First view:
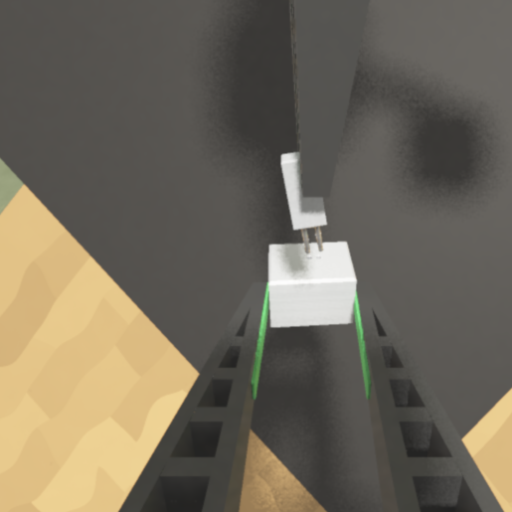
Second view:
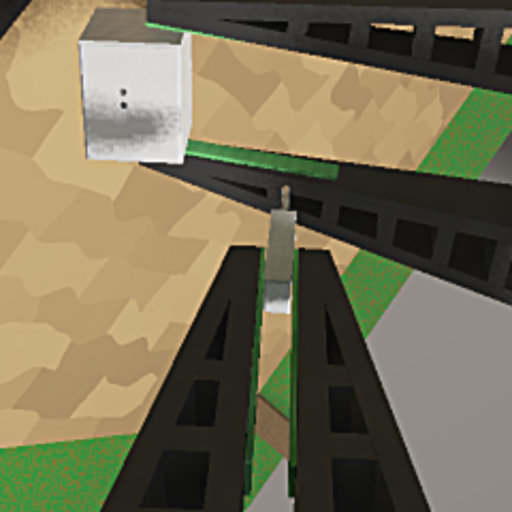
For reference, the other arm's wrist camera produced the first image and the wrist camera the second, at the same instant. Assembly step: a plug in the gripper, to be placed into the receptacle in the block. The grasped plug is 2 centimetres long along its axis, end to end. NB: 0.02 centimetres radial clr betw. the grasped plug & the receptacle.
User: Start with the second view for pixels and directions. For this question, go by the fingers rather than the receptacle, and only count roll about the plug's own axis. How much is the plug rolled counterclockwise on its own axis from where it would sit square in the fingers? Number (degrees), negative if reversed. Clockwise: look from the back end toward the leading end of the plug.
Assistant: 0
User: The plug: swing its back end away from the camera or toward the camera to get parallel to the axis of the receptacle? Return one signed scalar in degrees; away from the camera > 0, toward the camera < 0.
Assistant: -9
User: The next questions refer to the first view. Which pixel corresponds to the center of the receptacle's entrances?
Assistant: (314, 257)
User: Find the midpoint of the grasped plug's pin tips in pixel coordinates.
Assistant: (314, 251)
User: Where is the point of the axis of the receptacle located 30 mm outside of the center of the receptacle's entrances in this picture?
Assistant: (315, 160)
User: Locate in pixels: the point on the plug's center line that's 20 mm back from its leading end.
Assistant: (298, 157)
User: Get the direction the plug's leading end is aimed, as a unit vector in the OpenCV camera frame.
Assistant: [0.14, 0.86, 0.49]
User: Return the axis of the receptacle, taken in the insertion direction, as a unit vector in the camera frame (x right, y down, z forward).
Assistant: [-0.01, 0.86, 0.51]
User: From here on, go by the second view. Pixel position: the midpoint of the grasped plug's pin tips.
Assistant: (286, 194)
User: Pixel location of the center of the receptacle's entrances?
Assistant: (122, 99)
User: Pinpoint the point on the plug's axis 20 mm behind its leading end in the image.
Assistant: (277, 295)
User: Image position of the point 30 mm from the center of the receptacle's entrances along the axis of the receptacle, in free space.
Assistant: (85, 194)
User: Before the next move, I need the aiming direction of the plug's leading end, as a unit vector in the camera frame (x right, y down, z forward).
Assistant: [0.07, -0.56, 0.82]
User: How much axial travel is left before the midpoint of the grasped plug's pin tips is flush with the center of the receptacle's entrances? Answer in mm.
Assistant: 23.8 mm
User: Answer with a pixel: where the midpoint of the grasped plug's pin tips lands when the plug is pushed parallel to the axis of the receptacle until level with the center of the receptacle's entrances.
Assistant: (288, 119)
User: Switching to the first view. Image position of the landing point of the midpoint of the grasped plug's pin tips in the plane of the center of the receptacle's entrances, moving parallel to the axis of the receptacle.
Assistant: (313, 336)
